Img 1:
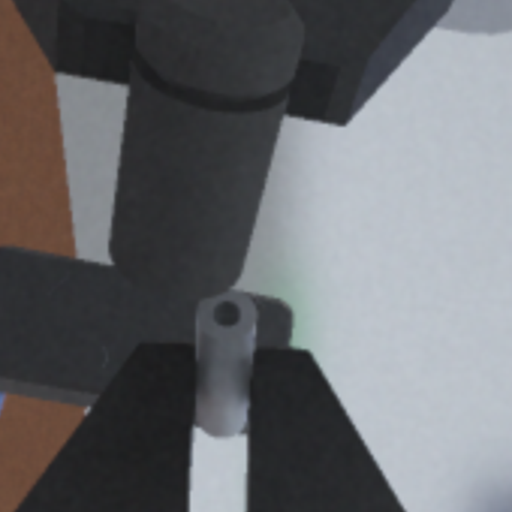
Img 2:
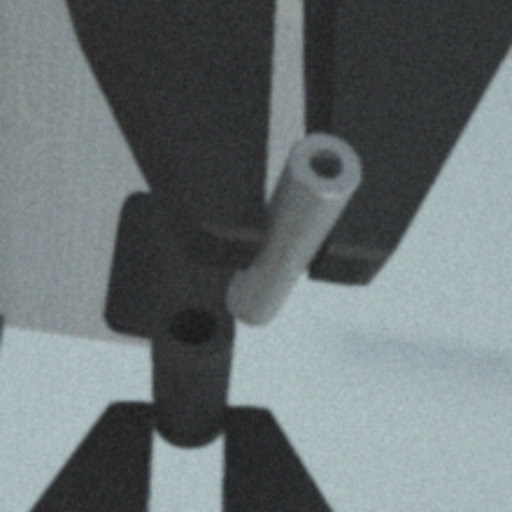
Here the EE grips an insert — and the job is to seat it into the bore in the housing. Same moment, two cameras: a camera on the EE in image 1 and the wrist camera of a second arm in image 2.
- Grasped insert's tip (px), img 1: (226, 313)
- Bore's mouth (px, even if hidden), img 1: (176, 254)
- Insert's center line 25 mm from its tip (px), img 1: (221, 416)
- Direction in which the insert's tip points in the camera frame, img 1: [0.04, -0.47, -0.88]
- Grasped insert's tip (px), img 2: (253, 302)
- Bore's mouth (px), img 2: (193, 325)
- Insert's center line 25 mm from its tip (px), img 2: (325, 164)
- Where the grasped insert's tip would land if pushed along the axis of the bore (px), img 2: (243, 371)
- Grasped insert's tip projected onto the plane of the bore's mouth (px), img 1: (252, 215)
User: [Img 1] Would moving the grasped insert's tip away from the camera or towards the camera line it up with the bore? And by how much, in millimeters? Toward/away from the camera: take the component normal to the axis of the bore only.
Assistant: Towards, 8.7 mm
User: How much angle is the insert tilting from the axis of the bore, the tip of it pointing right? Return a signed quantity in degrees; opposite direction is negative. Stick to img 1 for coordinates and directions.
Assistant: -7
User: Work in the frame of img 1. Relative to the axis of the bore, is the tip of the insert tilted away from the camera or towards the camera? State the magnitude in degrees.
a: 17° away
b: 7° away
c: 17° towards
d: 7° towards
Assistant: c
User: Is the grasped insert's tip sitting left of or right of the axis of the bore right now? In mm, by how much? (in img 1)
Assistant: Right, 6.1 mm
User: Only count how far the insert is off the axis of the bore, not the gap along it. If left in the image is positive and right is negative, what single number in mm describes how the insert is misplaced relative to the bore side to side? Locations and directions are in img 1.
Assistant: -6.1 mm
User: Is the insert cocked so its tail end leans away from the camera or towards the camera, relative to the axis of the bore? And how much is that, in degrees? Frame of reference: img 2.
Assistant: Towards, 16°
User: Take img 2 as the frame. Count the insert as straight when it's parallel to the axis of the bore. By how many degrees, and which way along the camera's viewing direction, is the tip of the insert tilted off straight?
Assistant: 16° away from the camera
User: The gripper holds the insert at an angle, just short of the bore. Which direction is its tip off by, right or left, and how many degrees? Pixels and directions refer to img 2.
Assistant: Left, 10 degrees
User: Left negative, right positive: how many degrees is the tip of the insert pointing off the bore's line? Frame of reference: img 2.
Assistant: -10°
